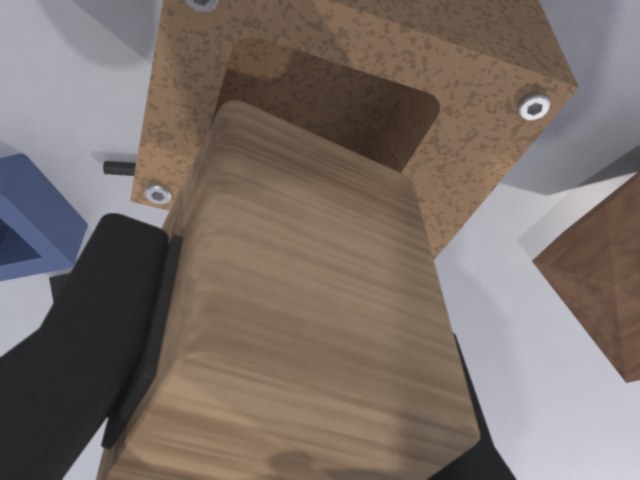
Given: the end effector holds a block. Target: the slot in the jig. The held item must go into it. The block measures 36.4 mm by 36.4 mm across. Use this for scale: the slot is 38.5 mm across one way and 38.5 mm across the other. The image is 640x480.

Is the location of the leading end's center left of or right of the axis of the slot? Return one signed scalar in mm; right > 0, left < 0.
-4.9
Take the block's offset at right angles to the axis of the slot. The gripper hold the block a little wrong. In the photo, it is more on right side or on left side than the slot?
Left side
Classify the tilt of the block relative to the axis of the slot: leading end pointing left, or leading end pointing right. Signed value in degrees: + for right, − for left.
-2
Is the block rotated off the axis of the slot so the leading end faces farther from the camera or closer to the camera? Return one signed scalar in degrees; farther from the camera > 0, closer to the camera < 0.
8
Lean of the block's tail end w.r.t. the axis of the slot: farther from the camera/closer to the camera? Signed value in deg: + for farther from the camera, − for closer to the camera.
-8
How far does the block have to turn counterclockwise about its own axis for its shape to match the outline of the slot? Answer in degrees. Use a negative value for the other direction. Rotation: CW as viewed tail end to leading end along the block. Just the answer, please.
9
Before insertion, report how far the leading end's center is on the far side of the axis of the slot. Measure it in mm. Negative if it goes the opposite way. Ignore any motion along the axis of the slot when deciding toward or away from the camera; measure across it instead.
3.8
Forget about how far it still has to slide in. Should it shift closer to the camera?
Yes
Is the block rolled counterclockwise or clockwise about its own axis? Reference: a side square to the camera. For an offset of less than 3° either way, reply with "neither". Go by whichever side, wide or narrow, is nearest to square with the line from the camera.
Clockwise
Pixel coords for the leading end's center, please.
(280, 216)
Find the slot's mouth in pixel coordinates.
(310, 148)
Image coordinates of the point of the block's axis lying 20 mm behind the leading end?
(278, 298)
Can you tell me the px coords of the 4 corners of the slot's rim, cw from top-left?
(237, 30), (448, 99), (362, 232), (192, 189)
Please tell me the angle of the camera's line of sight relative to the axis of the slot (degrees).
41
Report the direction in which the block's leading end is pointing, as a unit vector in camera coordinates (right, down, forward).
[-0.03, -0.68, 0.74]
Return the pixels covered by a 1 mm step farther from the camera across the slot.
4.0
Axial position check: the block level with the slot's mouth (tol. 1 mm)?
No
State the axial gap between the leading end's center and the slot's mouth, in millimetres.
14.6
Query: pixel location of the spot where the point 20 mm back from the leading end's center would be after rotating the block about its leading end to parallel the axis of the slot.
(273, 308)
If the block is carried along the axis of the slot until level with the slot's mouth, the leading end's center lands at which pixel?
(284, 161)
